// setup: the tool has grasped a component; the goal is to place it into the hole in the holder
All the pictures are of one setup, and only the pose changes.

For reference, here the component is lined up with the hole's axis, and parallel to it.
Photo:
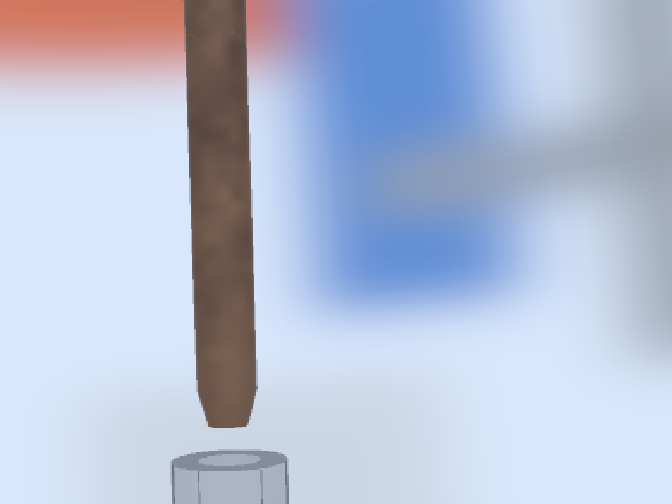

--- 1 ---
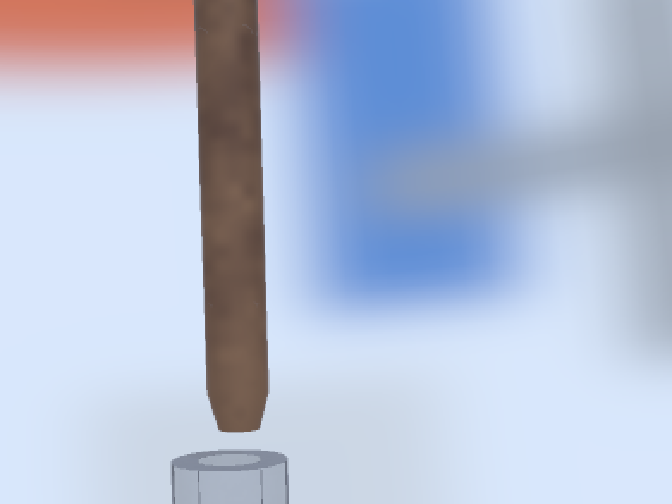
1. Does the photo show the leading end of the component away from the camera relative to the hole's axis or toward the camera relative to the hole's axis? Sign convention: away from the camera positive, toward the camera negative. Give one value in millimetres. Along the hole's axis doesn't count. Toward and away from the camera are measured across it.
-3

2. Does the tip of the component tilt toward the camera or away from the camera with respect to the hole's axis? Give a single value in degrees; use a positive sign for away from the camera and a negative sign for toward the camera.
0
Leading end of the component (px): (239, 429)
